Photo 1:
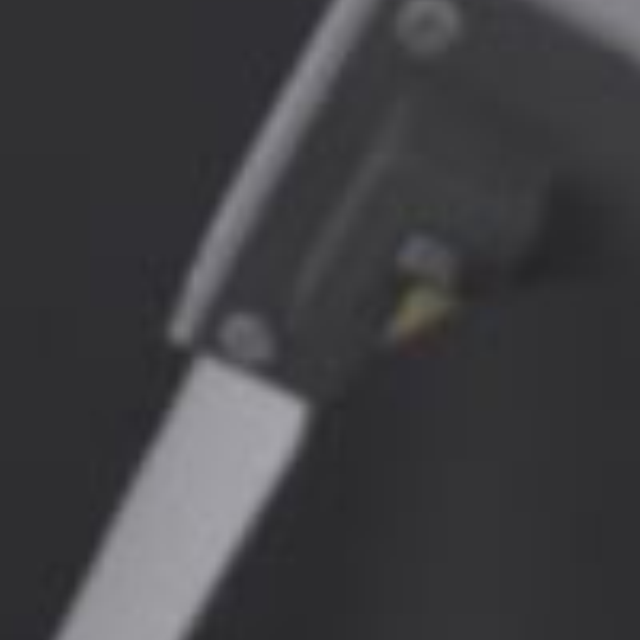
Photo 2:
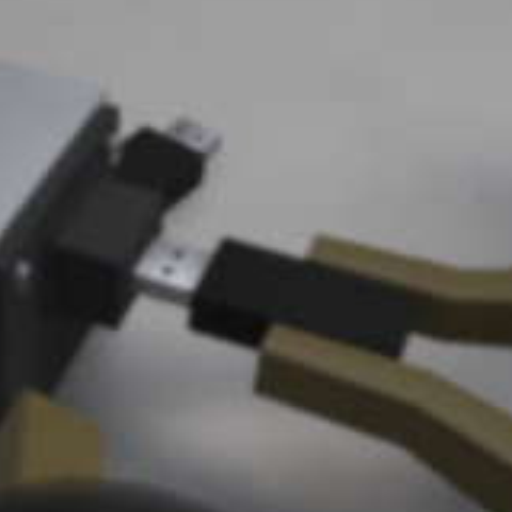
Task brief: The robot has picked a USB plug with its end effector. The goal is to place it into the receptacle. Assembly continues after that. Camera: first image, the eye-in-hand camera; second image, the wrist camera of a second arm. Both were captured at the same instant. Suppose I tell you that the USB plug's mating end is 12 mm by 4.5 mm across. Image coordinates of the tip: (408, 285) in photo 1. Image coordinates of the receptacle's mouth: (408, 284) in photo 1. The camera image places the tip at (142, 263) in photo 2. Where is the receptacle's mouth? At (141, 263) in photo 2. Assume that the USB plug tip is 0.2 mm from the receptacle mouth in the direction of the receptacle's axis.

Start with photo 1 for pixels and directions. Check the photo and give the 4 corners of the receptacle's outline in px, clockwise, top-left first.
(414, 220), (464, 246), (402, 344), (353, 320)
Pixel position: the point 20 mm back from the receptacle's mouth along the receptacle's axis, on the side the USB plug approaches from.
(378, 409)
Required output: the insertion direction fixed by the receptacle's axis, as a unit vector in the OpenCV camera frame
[0.00, -0.57, 0.82]
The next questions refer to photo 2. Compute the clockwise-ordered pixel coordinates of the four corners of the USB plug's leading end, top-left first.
(154, 235), (153, 254), (130, 292), (131, 273)
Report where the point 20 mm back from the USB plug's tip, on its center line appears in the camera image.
(246, 294)
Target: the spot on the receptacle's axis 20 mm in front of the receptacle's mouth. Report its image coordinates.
(245, 293)
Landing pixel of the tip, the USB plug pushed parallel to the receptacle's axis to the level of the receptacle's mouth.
(141, 263)
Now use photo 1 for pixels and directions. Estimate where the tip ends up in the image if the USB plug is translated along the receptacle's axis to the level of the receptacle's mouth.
(408, 284)
